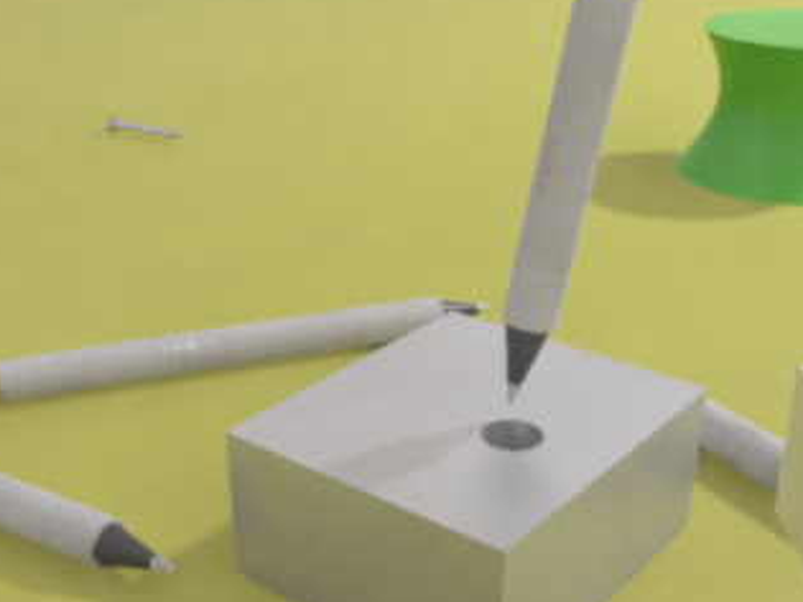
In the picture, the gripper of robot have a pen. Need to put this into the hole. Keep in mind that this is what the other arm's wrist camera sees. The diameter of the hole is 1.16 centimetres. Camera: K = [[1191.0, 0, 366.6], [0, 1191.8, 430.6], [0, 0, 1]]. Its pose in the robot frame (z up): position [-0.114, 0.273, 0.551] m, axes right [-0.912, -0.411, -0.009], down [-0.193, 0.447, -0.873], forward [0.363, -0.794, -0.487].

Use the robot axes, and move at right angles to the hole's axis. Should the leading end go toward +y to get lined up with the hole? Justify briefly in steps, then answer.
Move to the right ≈ 0.8 mm, along [-0.96, -0.29, 0.00]
Move further from the camera ≈ -7.1 mm, along [0.29, -0.96, 0.00]
y: 0.8 × -0.29 + -7.1 × -0.96 = 6.6 mm
=> Yes

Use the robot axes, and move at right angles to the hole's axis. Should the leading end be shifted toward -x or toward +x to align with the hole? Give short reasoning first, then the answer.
Move to the right ≈ 0.8 mm, along [-0.96, -0.29, 0.00]
Move further from the camera ≈ -7.1 mm, along [0.29, -0.96, 0.00]
x: 0.8 × -0.96 + -7.1 × 0.29 = -2.8 mm
=> -x

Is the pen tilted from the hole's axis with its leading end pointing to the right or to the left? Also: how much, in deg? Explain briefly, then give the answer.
Leading end at (509, 401)
50 mm back along its center line: (575, 129)
If it were straight, that would be at (524, 130)
The difference has a component of 50.7 px to the right
At about 6.13 px/mm, that's 50.7 / 6.13 = 8.3 mm
Its upper end leans asin(8.3 / 50) = 10° that way, so its leading end points to the left
=> Left, 10°

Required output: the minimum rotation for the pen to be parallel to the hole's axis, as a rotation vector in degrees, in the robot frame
[-8, 7, 0]

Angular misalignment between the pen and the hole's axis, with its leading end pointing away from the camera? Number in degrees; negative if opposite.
-6

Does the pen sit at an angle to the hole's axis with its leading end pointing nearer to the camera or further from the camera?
Nearer

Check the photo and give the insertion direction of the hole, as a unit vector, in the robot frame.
[0.00, 0.00, -1.00]

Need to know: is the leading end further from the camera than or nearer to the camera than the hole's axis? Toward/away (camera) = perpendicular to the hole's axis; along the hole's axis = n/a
Further

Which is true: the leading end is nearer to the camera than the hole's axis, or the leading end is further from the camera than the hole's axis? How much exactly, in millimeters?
Further, 7.1 mm

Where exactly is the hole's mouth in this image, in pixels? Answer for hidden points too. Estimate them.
(512, 434)

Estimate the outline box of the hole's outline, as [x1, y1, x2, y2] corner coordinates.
[479, 419, 544, 451]

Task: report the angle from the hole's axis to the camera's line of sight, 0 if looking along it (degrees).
61°

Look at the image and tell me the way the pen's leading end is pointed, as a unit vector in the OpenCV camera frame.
[-0.17, 0.90, 0.41]

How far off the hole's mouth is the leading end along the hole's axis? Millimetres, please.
3.0 mm

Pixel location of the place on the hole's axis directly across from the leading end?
(513, 420)

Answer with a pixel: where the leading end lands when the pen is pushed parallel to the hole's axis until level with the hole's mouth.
(508, 415)
